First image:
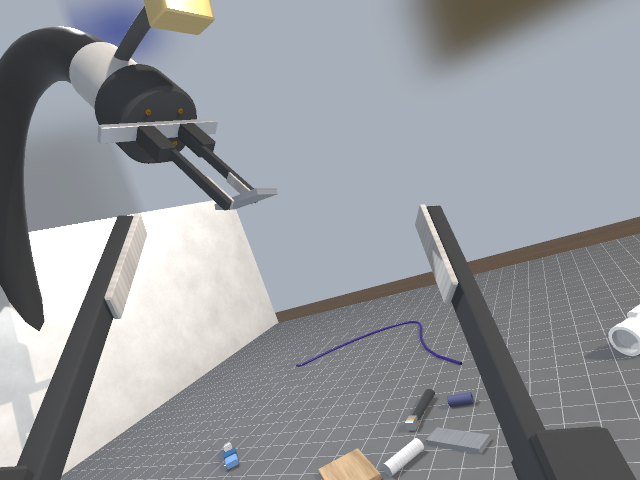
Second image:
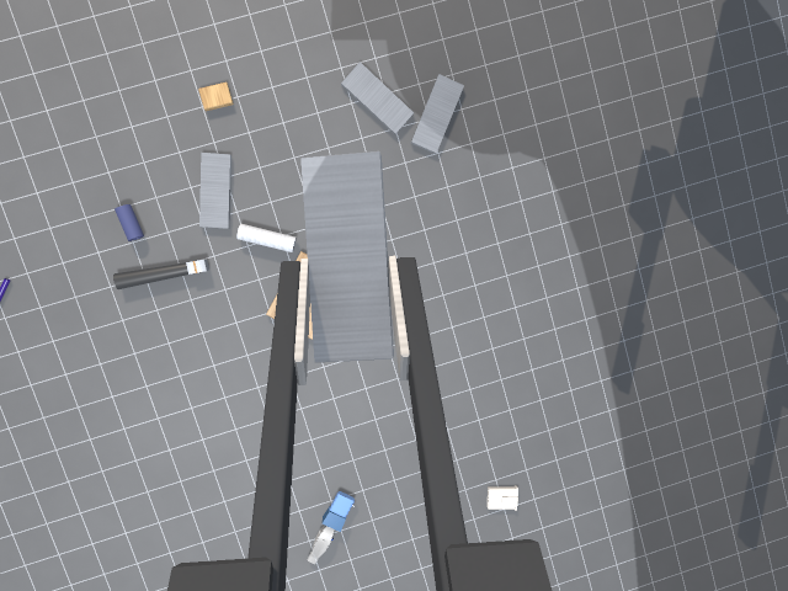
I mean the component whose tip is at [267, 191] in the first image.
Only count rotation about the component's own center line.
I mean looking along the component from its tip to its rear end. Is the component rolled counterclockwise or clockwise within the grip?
clockwise
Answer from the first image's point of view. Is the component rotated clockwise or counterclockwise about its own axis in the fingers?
clockwise
